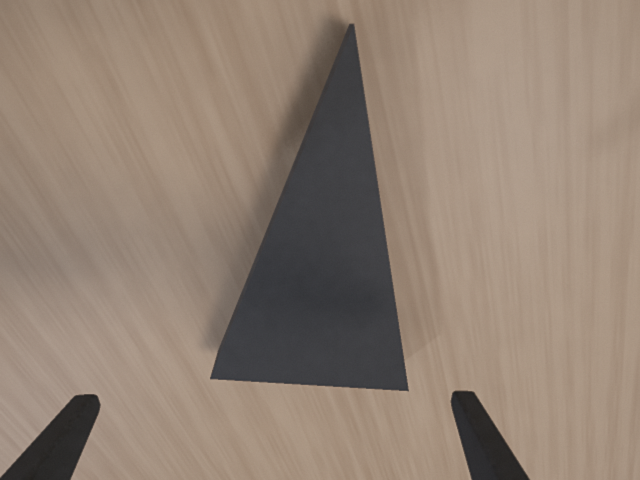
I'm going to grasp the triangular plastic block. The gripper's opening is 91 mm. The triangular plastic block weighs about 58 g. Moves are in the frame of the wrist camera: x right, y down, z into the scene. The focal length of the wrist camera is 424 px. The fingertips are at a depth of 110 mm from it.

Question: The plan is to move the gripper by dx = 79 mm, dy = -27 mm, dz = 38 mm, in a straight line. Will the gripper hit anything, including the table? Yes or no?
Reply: Yes
